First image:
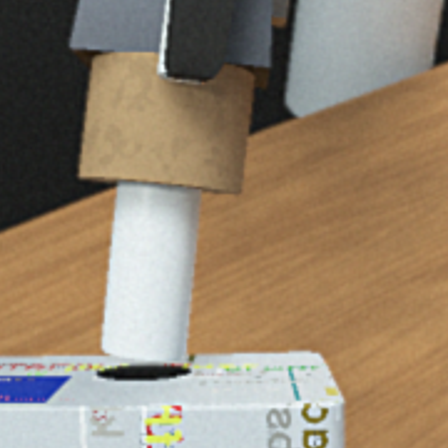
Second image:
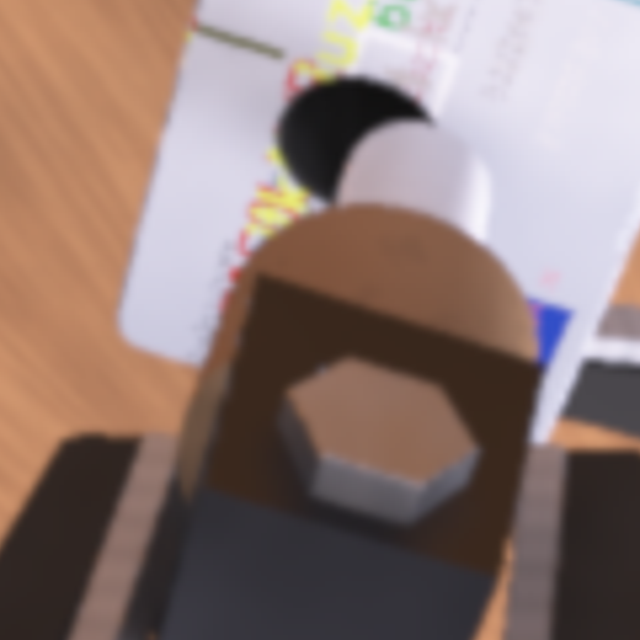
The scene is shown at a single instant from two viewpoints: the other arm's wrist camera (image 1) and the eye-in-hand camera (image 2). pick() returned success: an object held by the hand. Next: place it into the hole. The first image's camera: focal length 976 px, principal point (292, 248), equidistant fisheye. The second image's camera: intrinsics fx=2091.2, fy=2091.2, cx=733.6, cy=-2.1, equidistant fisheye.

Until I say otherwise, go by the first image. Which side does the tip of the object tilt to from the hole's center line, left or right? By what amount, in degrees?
left, 7°
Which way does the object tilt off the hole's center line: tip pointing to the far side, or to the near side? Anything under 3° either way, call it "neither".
neither
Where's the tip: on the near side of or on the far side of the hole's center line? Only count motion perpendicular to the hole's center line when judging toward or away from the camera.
near side
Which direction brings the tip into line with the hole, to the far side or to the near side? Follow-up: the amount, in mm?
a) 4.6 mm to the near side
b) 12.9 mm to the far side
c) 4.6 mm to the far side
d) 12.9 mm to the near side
c
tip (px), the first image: (143, 354)
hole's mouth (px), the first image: (143, 372)
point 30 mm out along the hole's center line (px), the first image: (137, 125)
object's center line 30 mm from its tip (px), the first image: (170, 99)
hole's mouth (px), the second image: (358, 146)
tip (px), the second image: (417, 183)
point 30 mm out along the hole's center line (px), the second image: (286, 439)
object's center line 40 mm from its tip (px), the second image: (331, 549)
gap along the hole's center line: 2.9 mm
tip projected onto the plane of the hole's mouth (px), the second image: (422, 159)
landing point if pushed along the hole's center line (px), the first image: (144, 378)
